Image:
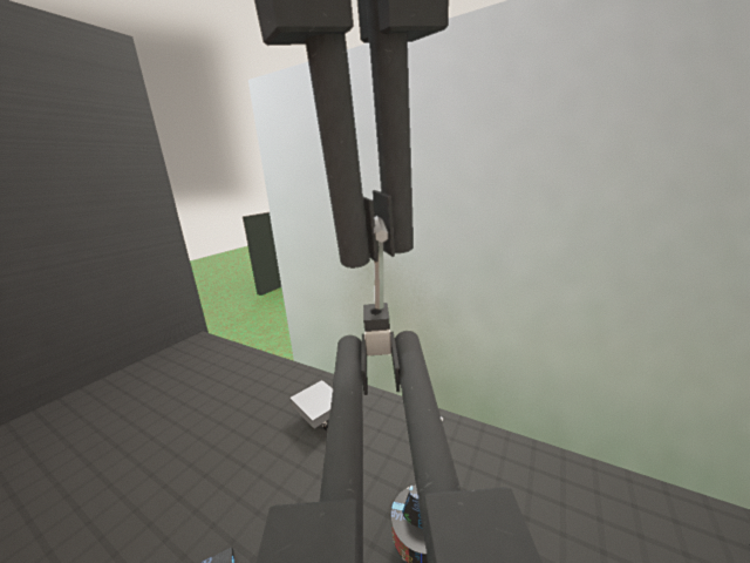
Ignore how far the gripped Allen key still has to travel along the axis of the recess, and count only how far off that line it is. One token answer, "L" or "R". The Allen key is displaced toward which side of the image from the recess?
R
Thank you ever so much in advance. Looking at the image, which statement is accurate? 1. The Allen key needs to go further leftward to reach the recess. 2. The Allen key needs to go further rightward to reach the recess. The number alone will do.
1
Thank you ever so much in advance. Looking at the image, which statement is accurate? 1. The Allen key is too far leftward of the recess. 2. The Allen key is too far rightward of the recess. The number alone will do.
2
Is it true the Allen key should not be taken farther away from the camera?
Yes
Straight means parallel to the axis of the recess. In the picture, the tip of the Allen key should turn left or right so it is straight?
right
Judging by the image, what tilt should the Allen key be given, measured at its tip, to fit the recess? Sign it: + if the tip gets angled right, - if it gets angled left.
2°
